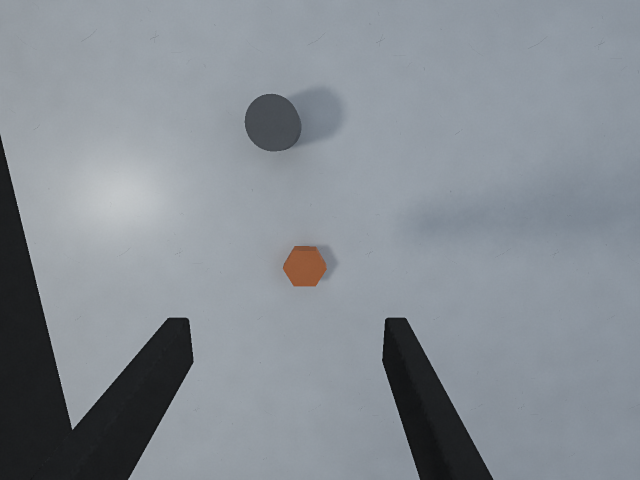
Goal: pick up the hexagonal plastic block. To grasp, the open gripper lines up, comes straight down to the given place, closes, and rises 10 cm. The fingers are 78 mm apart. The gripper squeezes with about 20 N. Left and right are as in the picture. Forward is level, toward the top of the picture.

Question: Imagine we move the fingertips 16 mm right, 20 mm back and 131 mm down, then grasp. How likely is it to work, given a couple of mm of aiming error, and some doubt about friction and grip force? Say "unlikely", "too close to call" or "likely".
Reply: likely

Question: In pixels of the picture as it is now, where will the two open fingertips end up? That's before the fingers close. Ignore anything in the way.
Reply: [272, 269] and [369, 270]

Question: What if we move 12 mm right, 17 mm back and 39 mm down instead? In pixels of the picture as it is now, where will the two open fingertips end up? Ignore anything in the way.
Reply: [243, 328] and [388, 327]

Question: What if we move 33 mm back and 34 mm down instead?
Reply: [220, 359] and [367, 359]

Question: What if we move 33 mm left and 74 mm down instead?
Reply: [181, 274] and [307, 274]

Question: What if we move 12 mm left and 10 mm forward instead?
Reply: [158, 319] and [354, 319]

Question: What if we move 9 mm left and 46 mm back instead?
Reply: [182, 432] and [358, 431]

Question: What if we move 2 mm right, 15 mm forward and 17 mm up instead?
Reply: [175, 330] and [400, 330]
